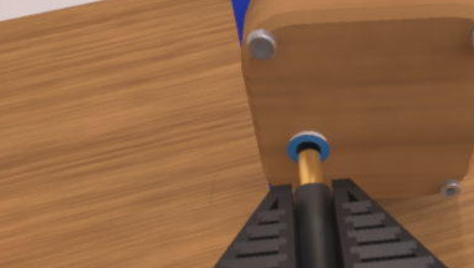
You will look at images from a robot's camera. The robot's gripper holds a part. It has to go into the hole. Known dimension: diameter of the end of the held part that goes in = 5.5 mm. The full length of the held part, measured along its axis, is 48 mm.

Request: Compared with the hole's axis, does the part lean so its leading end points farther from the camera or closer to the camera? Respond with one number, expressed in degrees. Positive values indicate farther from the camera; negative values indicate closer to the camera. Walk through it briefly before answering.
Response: If it were straight, the part would be seen about 46° from end-on
It's seen about 55° from end-on
Its rear end leans 55 - 46 = 9° farther from the camera, so its leading end points closer to the camera
Final answer: -9
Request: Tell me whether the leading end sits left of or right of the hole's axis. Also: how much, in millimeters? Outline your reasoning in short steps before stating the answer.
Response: Leading end at (308, 153), hole at (308, 150)
Gap along the axis ≈ 0.5 mm
Pushed straight in, it lands at (308, 152)
Its miss has a component of 0.2 px right
Scale that way ≈ 4.07 px/mm
Offset = 0.2 / 4.07 = 0.0 mm
Final answer: 0.0 mm
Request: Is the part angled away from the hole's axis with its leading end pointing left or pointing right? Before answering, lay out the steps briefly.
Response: Leading end at (308, 153)
30 mm back along its center line: (319, 265)
If it were straight, that would be at (307, 255)
The difference has a component of 12.2 px right
At about 4.55 px/mm, that's 12.2 / 4.55 = 2.7 mm
Its rear end leans asin(2.7 / 30) = 5° that way, so its leading end points left
Final answer: left
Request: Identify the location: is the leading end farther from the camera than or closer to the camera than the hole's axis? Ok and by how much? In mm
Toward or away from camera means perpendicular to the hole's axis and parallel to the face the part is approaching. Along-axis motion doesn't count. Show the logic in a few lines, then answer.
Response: Leading end at (308, 153), hole at (308, 150)
Gap along the axis ≈ 0.5 mm
Pushed straight in, it lands at (308, 152)
Its miss has a component of 1.7 px farther from the camera
Scale that way ≈ 2.92 px/mm
Offset = 1.7 / 2.92 = 0.6 mm
Final answer: 0.6 mm farther
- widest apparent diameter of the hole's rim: 26 px
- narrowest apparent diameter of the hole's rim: 18 px
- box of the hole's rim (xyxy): [295, 141, 321, 159]
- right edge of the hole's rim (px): (321, 150)
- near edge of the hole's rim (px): (308, 141)
